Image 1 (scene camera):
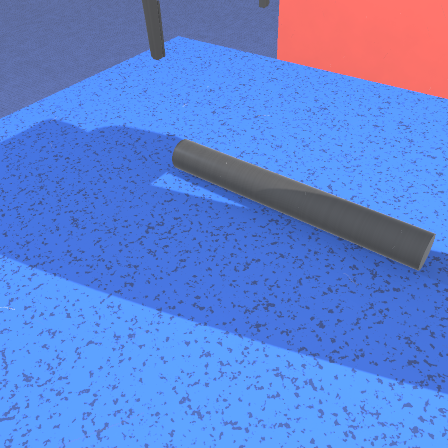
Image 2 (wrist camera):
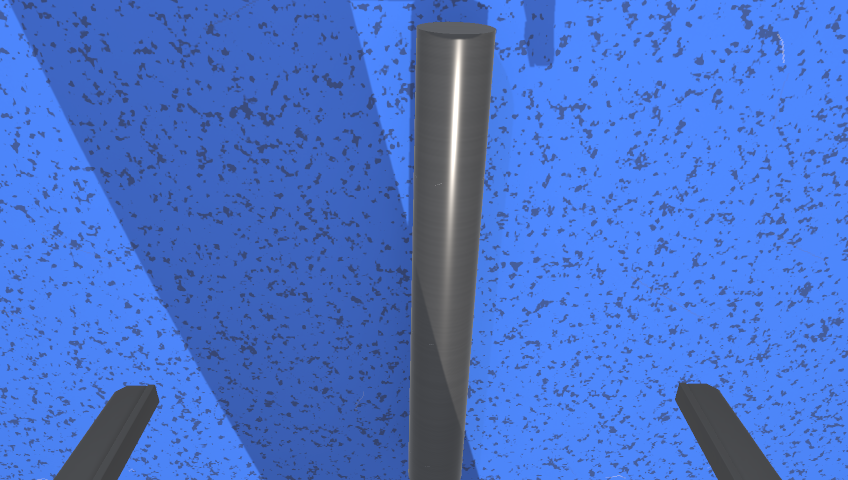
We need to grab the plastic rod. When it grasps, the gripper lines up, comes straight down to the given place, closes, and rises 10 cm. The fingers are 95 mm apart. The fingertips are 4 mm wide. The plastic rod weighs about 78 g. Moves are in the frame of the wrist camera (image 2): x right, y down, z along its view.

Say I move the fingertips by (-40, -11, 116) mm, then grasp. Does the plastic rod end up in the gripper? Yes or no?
No

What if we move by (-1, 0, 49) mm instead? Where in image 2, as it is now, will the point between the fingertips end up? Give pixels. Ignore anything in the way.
(417, 344)

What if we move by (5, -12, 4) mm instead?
(443, 323)

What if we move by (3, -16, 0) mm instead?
(432, 306)
